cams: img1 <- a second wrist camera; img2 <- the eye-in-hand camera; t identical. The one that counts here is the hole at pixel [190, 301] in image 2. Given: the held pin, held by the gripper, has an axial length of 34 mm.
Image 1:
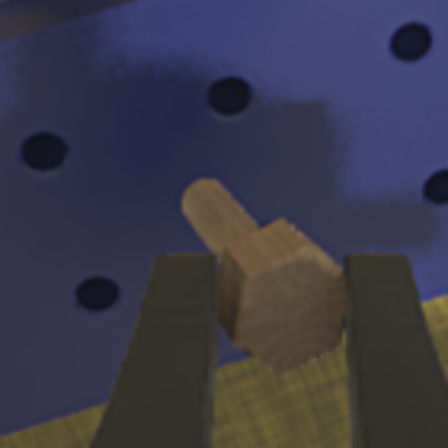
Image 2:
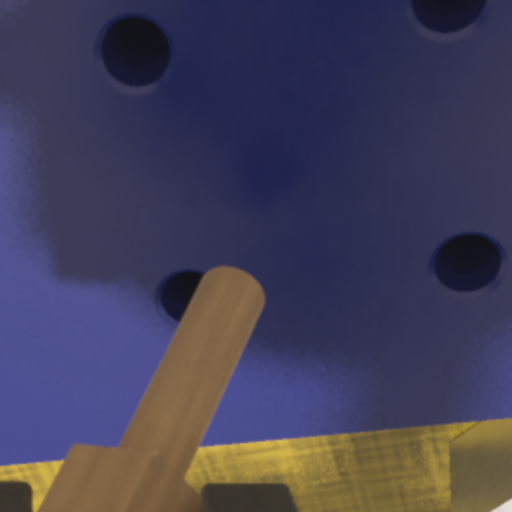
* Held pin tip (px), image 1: [204, 201]
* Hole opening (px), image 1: [230, 98]
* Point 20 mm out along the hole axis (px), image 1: [246, 174]
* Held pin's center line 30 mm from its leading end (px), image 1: [283, 298]
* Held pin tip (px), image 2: [232, 293]
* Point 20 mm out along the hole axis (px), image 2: [165, 414]
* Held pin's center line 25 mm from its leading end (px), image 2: [136, 494]
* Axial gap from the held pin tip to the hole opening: 12.1 mm
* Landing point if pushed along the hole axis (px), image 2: [243, 229]
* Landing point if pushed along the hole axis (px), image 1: [198, 154]
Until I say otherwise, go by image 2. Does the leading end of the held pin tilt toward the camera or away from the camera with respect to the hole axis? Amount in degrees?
Toward, 14°
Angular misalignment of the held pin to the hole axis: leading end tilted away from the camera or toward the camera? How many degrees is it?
Toward, 14°
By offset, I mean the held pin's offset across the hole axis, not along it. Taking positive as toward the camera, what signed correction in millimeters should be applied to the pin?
-9.2 mm
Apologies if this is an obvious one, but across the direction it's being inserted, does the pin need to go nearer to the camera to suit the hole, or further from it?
further
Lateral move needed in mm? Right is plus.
-3.9 mm
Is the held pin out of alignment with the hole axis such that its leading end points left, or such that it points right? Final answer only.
Right
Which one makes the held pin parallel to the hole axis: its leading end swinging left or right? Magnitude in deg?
Left, 11°
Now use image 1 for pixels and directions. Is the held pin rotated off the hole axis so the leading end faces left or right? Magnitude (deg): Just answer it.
Left, 14°
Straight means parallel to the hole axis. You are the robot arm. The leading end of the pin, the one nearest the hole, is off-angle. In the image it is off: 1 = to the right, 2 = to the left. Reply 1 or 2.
2
